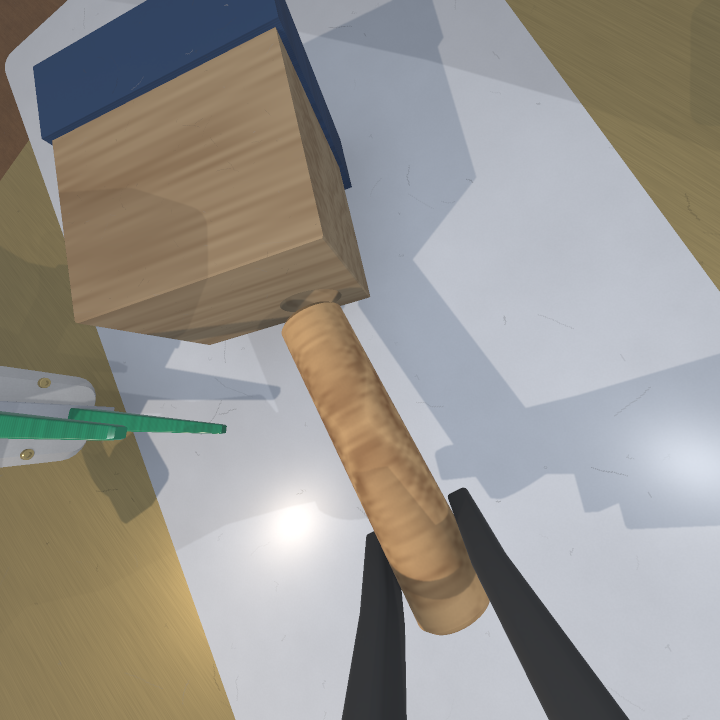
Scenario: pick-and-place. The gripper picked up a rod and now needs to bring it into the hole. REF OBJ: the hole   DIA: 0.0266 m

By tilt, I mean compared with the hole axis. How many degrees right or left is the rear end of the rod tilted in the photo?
13° right.
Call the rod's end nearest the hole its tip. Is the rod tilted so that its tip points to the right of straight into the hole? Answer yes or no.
no
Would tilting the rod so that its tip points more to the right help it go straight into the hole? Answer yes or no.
yes
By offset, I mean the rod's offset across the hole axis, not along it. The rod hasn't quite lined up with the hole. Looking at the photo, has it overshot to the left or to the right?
It has overshot to the left.
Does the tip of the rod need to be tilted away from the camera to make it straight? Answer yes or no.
no
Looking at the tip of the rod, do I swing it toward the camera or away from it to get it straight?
Toward
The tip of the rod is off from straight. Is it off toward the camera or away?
away
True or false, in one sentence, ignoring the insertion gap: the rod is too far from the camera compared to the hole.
False, it is not too far from the camera.
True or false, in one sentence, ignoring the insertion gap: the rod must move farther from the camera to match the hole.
True, it must move farther from the camera.
